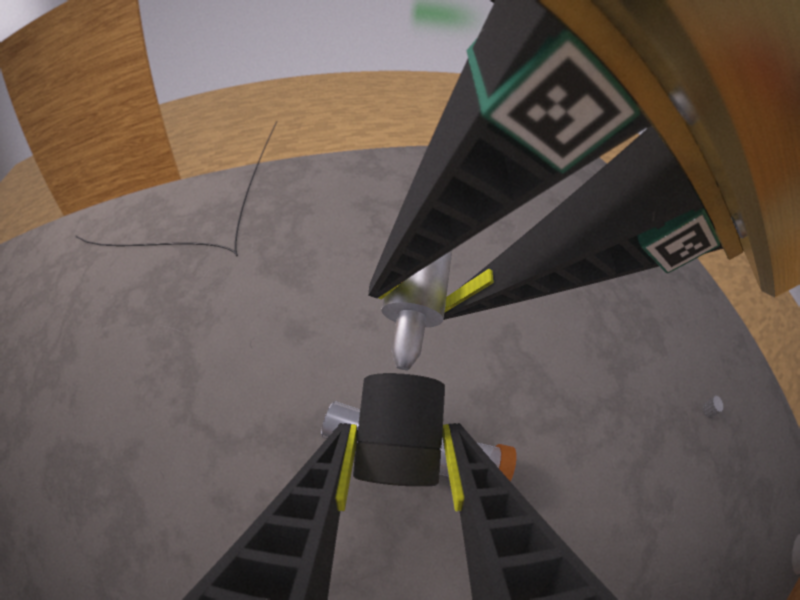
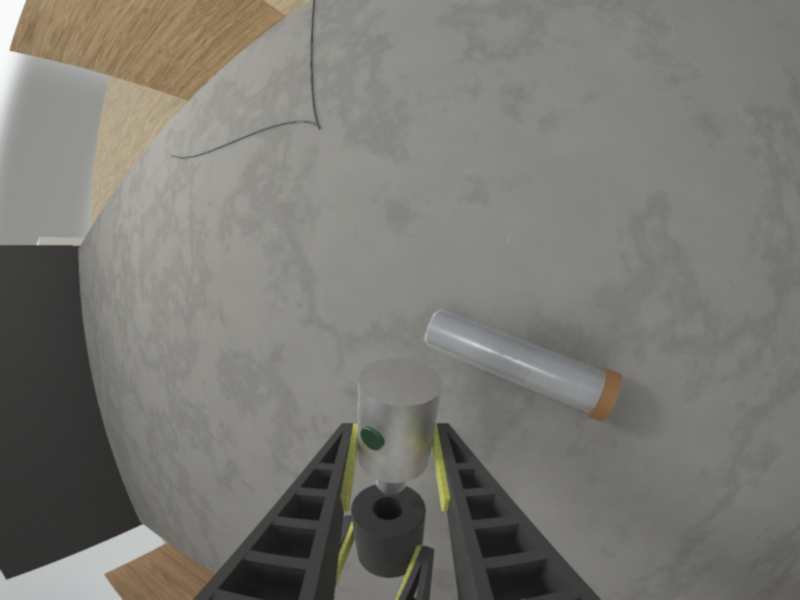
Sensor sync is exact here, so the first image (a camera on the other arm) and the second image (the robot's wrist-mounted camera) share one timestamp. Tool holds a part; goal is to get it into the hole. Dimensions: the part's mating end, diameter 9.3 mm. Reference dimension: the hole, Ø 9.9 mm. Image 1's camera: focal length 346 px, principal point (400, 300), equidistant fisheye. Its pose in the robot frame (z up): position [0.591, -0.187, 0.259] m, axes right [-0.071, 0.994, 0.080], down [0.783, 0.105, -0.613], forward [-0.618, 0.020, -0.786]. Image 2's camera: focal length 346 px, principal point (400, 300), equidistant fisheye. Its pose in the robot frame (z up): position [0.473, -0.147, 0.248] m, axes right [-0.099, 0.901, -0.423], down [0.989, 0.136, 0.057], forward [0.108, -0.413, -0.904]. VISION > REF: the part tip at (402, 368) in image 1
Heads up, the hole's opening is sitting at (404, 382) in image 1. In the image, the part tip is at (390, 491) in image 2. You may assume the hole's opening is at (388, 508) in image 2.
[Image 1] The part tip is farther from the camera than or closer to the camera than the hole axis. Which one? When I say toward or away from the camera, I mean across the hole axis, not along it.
farther
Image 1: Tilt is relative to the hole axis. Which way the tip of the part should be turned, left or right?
It should be turned to the right.
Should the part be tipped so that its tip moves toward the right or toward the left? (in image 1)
Its tip should move toward the right.
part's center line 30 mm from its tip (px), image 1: (418, 281)
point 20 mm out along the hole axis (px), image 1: (409, 319)
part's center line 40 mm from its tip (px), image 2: (399, 393)
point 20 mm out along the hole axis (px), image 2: (387, 465)
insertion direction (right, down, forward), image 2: [0.00, 0.95, 0.30]
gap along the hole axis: 5.0 mm
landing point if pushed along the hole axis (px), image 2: (390, 501)
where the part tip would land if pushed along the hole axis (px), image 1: (401, 384)
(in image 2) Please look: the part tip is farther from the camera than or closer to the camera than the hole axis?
farther
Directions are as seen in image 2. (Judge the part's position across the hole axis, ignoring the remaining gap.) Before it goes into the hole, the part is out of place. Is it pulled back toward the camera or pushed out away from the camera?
Pushed out
